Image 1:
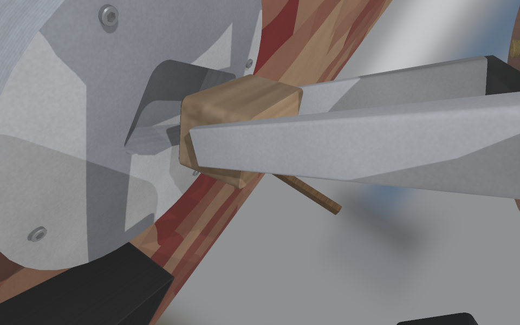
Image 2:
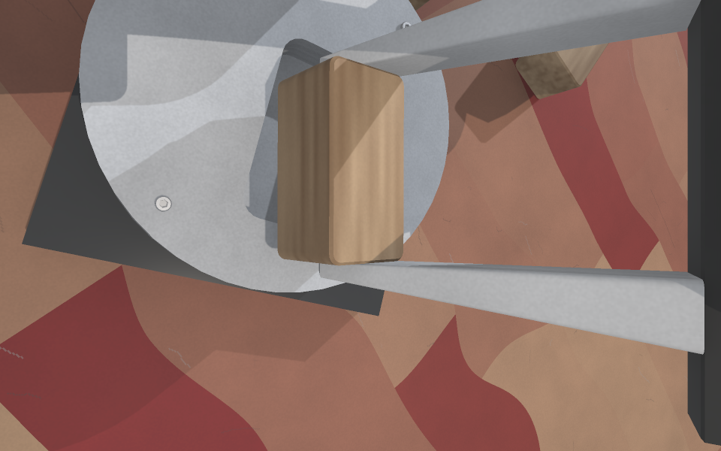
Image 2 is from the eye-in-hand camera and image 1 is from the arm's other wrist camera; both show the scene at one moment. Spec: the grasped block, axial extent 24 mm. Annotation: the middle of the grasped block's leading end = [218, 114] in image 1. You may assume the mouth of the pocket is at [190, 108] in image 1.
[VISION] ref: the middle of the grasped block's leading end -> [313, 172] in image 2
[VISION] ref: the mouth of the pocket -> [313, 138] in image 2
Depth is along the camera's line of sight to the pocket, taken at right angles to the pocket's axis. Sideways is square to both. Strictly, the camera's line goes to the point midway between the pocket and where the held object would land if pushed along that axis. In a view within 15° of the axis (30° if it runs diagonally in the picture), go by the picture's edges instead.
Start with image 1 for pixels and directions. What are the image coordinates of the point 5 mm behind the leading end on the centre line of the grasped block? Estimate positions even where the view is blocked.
[229, 118]

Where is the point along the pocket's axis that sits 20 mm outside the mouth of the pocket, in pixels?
[236, 137]

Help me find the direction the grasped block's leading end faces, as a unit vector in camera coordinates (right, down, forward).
[-0.89, -0.33, 0.30]

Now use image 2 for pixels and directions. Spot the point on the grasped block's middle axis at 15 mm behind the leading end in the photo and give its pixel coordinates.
[346, 167]

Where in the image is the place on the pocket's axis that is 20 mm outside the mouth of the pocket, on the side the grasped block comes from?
[341, 124]

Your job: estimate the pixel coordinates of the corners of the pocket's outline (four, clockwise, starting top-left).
[288, 31], [377, 75], [337, 240], [238, 212]

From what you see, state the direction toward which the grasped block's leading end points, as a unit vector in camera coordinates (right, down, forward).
[-0.66, 0.00, 0.75]

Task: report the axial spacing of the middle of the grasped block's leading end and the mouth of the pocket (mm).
6 mm

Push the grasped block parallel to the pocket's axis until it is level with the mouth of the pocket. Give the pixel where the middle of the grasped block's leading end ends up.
[306, 175]

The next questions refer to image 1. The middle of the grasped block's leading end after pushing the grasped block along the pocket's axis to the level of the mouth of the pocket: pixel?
[206, 106]

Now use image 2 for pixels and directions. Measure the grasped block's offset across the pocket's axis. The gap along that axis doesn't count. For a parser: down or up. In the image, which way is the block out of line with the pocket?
down

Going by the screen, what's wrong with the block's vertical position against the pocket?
It's low

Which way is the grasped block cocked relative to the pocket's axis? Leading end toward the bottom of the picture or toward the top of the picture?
up

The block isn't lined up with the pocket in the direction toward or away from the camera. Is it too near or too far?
Too near

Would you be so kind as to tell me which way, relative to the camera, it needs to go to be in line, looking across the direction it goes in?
Away from the camera

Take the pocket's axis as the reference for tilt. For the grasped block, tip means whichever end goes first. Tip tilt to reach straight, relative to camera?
12° away from the camera.

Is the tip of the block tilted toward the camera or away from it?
toward

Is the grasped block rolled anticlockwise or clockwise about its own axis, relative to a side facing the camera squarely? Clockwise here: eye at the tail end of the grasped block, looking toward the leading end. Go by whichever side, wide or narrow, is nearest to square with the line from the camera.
clockwise

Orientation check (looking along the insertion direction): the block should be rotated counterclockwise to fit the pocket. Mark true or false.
False

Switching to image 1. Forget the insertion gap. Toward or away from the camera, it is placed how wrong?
Too far away from the camera

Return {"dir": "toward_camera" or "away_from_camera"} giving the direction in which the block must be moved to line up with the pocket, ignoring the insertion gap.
{"dir": "toward_camera"}
